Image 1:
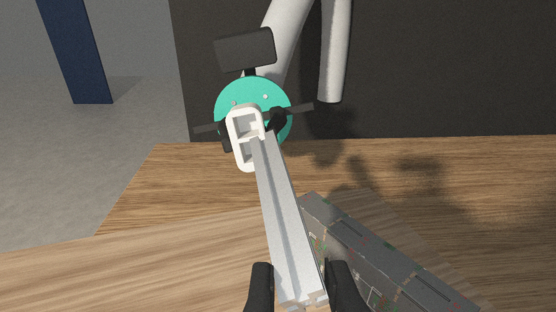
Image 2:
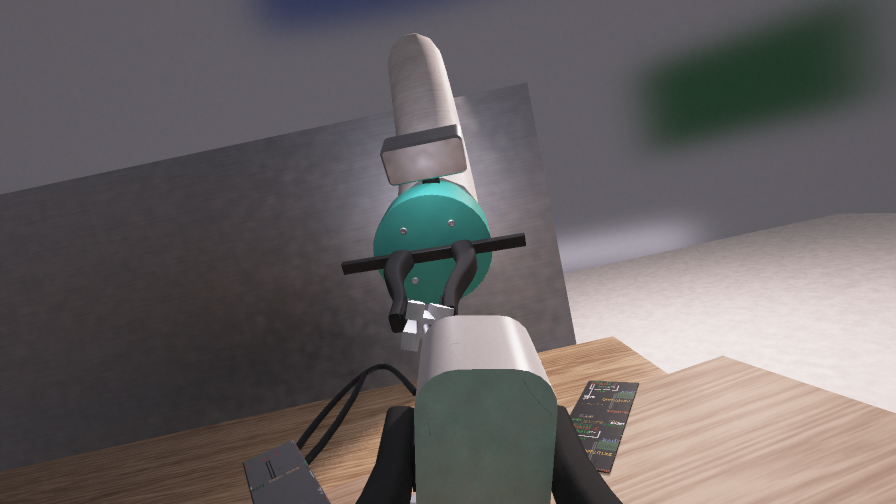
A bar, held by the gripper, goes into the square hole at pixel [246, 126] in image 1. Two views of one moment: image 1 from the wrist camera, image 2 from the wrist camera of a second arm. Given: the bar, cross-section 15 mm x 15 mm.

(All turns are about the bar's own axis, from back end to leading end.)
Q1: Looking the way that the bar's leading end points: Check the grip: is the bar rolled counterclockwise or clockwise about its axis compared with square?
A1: Counterclockwise
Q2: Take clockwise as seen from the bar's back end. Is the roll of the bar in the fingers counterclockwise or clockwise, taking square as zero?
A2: Counterclockwise
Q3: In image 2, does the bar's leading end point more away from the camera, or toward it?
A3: Toward
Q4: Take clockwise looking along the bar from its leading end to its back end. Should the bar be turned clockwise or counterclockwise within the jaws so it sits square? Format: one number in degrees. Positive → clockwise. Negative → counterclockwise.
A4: -18
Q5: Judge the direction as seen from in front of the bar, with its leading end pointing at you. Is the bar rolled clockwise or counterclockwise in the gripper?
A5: Clockwise
